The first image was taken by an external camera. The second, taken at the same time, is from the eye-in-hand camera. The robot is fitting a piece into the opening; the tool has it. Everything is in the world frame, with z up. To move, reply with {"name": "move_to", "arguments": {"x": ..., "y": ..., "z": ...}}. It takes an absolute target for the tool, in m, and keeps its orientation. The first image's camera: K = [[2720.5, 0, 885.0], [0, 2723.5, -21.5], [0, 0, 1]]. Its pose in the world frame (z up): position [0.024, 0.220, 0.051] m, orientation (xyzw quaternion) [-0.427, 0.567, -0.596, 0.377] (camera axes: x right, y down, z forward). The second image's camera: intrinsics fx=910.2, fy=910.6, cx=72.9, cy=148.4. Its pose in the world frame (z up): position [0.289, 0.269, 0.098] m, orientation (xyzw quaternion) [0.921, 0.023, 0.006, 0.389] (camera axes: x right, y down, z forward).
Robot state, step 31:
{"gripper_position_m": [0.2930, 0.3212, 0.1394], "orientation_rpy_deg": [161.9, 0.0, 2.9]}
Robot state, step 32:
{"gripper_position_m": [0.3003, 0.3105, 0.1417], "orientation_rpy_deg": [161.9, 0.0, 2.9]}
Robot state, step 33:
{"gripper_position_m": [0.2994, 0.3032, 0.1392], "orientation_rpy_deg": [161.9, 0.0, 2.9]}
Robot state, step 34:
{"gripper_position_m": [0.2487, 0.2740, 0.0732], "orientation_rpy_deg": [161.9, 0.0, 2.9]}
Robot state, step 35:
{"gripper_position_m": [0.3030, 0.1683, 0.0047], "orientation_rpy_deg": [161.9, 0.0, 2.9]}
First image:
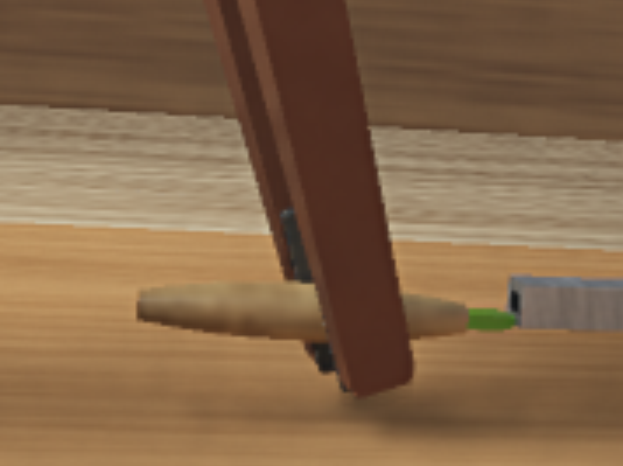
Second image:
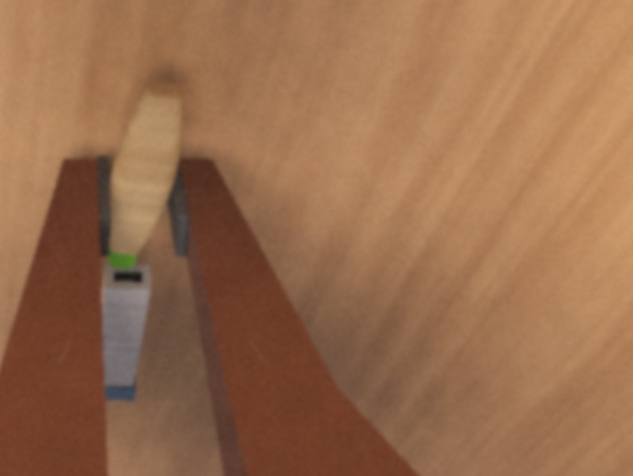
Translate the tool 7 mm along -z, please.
{"name": "move_to", "arguments": {"x": 0.3030, "y": 0.1683, "z": -0.0023}}

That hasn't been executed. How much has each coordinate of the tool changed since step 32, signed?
[0.0027, -0.1422, -0.1370]

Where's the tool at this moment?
[0.3030, 0.1683, 0.0047]
